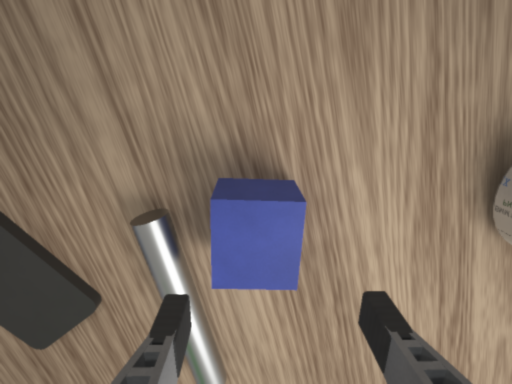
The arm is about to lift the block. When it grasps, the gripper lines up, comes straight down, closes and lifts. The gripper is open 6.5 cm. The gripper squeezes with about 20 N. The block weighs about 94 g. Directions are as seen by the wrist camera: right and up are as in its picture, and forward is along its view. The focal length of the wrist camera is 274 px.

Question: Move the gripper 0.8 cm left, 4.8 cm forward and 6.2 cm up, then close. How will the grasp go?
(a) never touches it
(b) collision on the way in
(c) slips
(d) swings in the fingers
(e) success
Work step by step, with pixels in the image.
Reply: Open fingertips: (197, 161) and (313, 161)
Their height above the table: 1.9 cm
Way in: clear.
Between the pads: nothing. They close 0.8 cm to the side of it.
Answer: a
